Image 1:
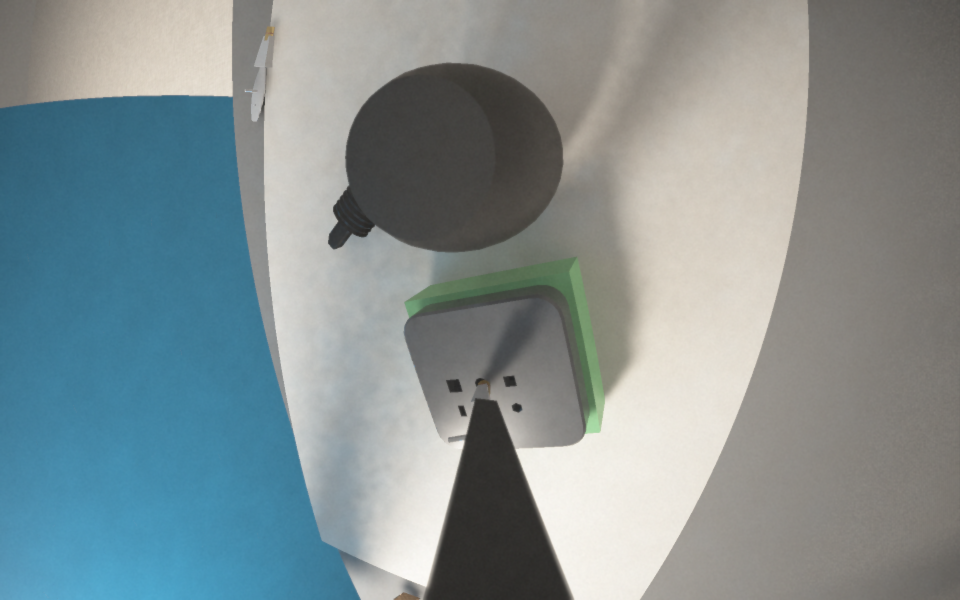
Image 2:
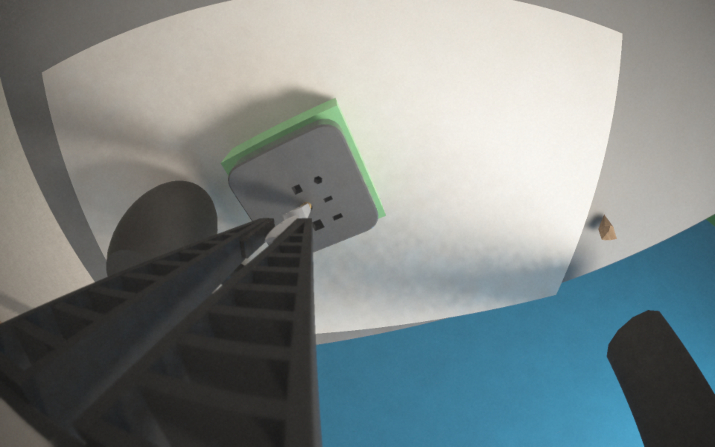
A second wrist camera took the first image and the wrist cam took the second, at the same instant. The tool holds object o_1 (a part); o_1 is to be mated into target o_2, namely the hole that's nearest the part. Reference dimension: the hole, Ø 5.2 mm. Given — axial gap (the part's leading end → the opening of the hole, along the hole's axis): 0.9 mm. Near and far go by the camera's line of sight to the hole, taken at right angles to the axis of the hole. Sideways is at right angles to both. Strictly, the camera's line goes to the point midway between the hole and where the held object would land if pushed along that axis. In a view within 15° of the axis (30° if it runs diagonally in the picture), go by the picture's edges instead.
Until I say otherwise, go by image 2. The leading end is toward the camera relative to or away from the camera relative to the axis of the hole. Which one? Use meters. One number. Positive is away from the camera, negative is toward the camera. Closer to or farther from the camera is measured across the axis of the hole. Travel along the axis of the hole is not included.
-0.0014
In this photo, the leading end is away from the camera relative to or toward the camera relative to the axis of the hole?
Toward
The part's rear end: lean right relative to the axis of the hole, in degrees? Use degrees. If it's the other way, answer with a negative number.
-12
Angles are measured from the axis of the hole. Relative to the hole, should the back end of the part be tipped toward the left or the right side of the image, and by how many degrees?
Toward the right side, 12 degrees
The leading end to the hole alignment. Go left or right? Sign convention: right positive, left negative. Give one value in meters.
0.0004
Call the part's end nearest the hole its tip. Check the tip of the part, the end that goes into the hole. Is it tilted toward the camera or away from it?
Away from it
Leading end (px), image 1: [484, 385]
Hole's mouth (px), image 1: [481, 383]
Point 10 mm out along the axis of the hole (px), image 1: [472, 396]
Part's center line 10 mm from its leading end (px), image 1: [483, 396]
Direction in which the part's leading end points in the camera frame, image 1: [0.02, -0.19, 0.98]
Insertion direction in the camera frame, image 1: [0.33, -0.31, 0.89]
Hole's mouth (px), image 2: [307, 207]
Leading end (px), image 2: [307, 206]
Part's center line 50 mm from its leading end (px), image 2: [276, 234]
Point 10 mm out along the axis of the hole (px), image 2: [306, 217]
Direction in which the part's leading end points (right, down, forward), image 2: [0.08, -0.26, 0.96]
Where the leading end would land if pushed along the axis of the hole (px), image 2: [307, 205]
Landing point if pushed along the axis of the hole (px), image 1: [484, 384]
